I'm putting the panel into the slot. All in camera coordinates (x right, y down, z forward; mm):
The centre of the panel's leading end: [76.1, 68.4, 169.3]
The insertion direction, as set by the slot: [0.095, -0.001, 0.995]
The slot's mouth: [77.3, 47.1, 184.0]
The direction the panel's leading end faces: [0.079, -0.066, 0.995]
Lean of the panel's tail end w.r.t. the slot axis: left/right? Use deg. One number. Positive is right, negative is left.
1
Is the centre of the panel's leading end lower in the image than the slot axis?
yes
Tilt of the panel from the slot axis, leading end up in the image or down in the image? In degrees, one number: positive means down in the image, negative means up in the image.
-4
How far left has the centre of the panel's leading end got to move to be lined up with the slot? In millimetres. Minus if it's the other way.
0
